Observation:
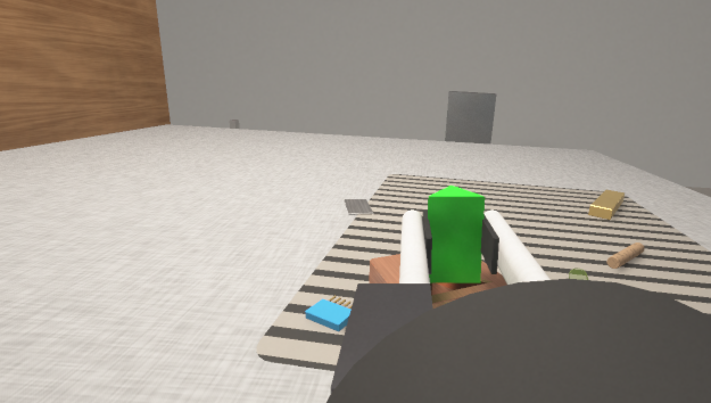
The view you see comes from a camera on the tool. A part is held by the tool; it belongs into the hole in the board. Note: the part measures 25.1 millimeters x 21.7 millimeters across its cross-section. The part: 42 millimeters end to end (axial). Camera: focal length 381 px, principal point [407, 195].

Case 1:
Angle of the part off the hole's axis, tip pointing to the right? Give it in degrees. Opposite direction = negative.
+3.3
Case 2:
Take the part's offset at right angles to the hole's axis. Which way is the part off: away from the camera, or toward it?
away
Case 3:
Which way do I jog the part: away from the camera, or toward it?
toward
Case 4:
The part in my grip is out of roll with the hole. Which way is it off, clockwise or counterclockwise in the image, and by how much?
Clockwise, by 25.8°.
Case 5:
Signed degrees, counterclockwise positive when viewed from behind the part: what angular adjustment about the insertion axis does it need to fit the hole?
+25.8
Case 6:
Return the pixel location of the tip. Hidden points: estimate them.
[451, 275]
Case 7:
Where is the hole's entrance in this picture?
[450, 278]
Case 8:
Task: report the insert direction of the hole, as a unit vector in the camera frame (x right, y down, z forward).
[-0.05, 0.96, 0.28]
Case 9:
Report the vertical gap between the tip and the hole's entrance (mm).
1
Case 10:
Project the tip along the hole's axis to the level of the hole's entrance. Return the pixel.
[451, 276]
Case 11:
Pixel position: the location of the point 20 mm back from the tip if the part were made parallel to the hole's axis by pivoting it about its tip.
[455, 237]
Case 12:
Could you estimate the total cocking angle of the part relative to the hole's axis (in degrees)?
3.5
